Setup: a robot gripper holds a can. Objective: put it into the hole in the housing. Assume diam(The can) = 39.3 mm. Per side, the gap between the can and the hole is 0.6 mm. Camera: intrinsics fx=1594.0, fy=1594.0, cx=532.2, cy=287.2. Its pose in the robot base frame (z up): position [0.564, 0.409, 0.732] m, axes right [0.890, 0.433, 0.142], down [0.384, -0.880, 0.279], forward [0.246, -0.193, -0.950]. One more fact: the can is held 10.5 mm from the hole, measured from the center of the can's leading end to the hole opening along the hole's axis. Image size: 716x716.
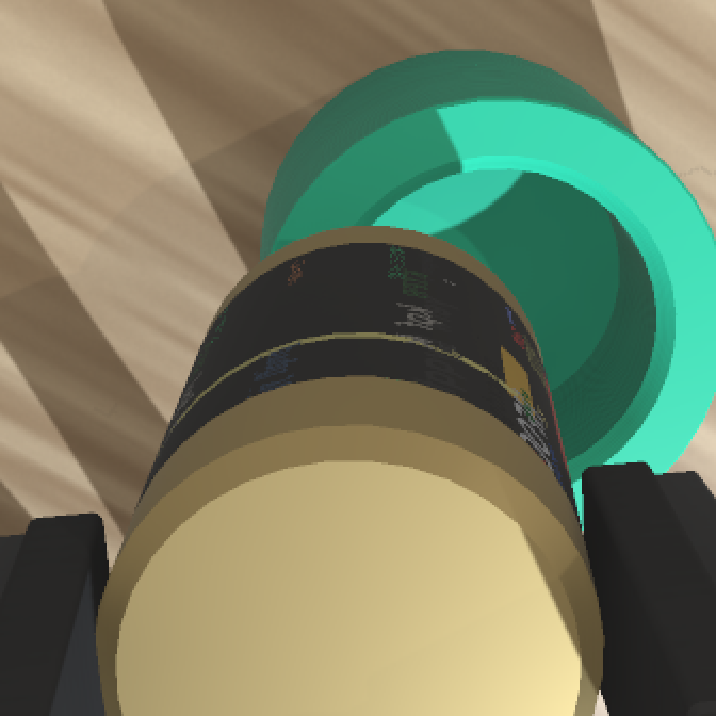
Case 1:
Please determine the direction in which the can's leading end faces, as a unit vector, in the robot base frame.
[0.06, 0.04, -1.00]

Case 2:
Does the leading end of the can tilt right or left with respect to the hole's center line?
right

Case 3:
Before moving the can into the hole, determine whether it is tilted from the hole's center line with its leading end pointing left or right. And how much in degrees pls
right, 4°

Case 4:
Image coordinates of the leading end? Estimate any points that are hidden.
(372, 387)

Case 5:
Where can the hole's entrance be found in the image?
(497, 334)

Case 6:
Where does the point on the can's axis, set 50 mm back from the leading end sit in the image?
(357, 592)

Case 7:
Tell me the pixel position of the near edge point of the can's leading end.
(332, 243)

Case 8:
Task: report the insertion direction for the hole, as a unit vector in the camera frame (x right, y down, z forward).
[-0.14, -0.28, 0.95]

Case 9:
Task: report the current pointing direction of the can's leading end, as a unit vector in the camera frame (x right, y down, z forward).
[-0.07, -0.29, 0.96]

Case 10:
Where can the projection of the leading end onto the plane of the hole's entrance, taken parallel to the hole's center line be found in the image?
(368, 357)

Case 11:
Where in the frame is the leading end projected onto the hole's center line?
(508, 362)

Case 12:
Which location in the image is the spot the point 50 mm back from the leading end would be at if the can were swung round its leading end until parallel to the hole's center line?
(400, 587)

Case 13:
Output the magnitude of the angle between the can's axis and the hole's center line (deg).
4°
